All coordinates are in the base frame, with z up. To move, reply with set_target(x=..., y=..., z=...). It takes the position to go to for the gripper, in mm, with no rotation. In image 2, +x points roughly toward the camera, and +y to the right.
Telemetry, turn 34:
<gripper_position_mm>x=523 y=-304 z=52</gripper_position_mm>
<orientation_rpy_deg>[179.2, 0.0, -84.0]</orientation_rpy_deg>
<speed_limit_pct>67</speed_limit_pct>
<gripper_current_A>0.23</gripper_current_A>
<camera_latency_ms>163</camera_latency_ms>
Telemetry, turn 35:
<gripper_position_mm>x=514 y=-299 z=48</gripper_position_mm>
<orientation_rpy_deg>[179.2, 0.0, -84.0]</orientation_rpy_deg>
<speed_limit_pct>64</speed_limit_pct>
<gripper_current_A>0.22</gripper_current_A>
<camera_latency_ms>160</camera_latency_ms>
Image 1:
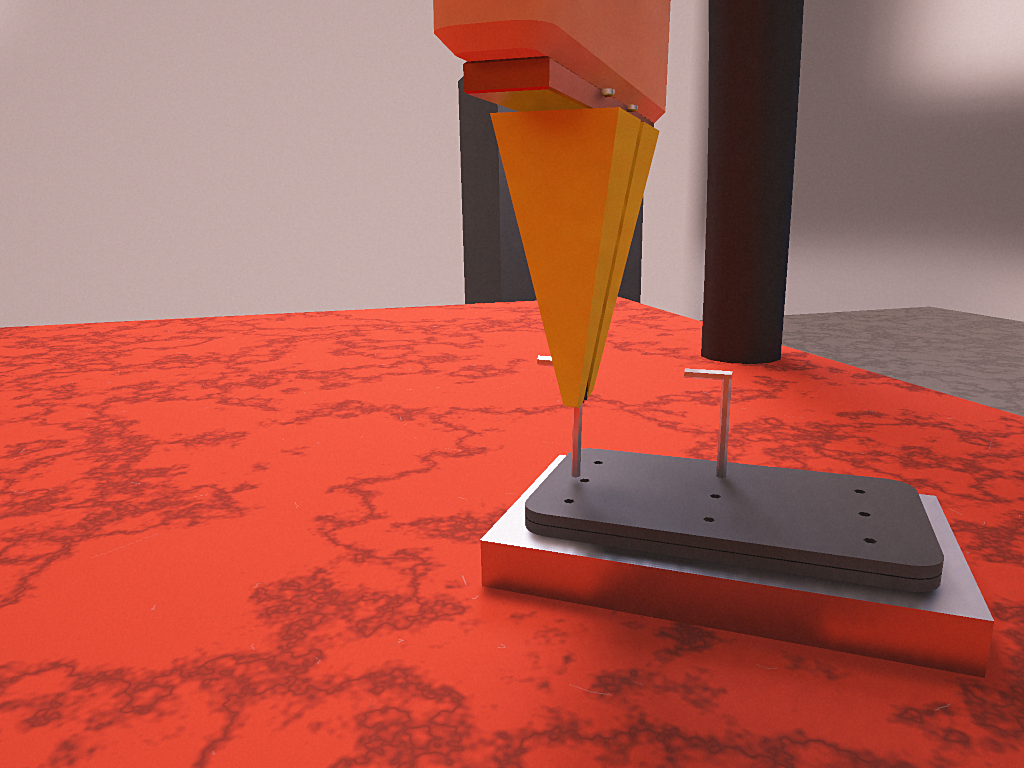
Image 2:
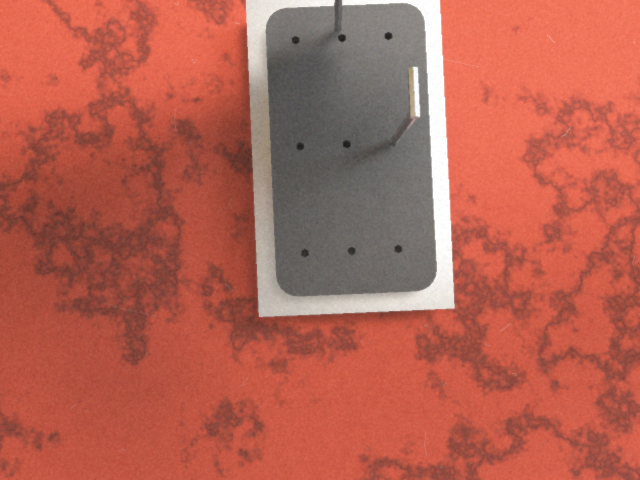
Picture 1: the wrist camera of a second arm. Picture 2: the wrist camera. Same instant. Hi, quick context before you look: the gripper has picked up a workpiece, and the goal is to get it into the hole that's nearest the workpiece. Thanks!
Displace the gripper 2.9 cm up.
set_target(x=514, y=-299, z=77)
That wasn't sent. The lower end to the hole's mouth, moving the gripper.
set_target(x=516, y=-297, z=46)
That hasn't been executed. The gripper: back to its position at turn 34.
set_target(x=523, y=-304, z=52)
